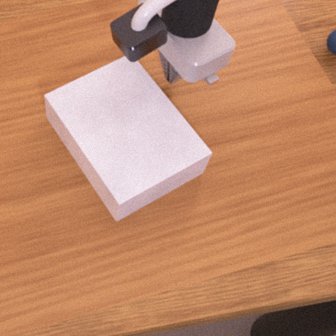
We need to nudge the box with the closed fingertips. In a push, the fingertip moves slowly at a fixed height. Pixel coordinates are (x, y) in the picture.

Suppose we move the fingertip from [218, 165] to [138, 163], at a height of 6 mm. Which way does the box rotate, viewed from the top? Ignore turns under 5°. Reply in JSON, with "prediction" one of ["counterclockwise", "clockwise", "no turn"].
{"prediction": "clockwise"}
